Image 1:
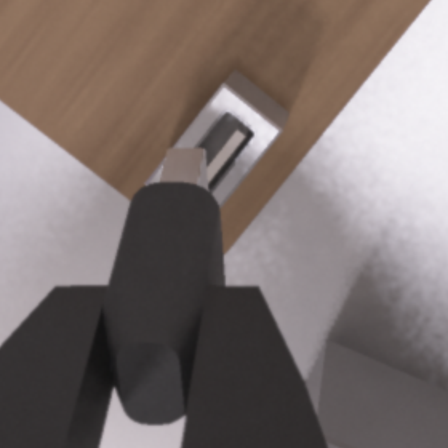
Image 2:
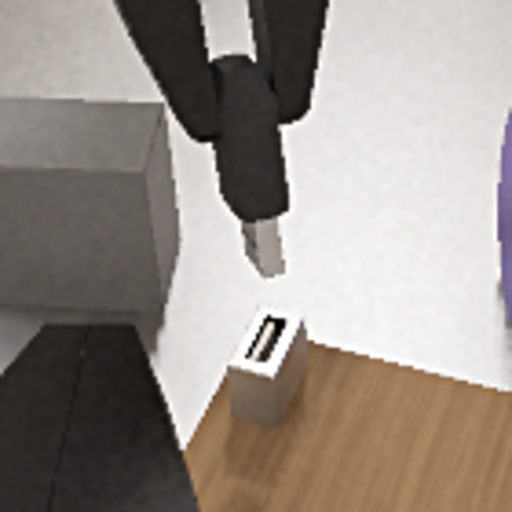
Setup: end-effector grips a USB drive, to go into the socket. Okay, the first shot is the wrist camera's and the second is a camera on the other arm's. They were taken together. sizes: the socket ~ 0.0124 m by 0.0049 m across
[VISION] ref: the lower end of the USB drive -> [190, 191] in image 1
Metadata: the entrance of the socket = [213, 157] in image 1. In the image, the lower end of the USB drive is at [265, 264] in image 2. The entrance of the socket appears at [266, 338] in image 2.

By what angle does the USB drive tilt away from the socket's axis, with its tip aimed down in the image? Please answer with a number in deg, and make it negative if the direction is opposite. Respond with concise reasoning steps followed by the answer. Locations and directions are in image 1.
Tip at [190, 191]
30 mm back along its center line: [159, 339]
If it were straight, that would be at [150, 251]
The difference has a component of 92.5 px down in the image
At about 9.54 px/mm, that's 92.5 / 9.54 = 9.7 mm
Its back end leans asin(9.7 / 30) = 19° that way, so its tip points up in the image
So: -19

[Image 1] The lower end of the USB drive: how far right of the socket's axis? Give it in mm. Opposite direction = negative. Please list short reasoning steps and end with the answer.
Tip at [190, 191], socket at [213, 157]
Gap along the axis ≈ 19.0 mm
Pushed straight in, it lands at [208, 163]
Its miss has a component of 4.9 px left
Scale that way ≈ 7.52 px/mm
Offset = 4.9 / 7.52 = 0.7 mm
So: -0.7

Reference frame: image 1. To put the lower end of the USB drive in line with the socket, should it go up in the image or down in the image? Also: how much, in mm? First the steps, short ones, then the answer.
Tip at [190, 191], socket at [213, 157]
Gap along the axis ≈ 19.0 mm
Pushed straight in, it lands at [208, 163]
Its miss has a component of 5.5 px down in the image
Scale that way ≈ 7.45 px/mm
Offset = 5.5 / 7.45 = 0.7 mm
So: Up, 0.7 mm

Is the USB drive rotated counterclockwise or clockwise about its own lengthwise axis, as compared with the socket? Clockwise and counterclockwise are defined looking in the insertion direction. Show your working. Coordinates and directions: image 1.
Across its tip, its midline runs from [171, 191] to [208, 191]
Matched to the socket, that would run from [174, 181] to [205, 201]
So it's rolled about 39° counterclockwise
So: Counterclockwise
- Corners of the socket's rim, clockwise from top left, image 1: [227, 109], [256, 133], [199, 204], [170, 181]
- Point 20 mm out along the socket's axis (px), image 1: [194, 187]
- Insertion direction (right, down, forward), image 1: [-0.01, -0.30, 0.95]
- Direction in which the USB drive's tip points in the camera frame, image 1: [-0.02, -0.59, 0.81]
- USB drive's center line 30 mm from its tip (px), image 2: [240, 105]
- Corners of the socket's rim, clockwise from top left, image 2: [266, 314], [289, 320], [267, 364], [243, 358]
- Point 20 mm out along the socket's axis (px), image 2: [263, 263]
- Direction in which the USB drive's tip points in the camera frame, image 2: [0.13, 0.85, 0.51]
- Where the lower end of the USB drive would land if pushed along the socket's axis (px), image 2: [268, 335]

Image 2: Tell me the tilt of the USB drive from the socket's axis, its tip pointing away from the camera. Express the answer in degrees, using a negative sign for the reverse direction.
-18

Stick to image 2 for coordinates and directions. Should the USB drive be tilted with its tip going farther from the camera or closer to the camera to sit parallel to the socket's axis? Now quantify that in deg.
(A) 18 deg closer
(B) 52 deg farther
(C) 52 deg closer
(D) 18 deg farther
D
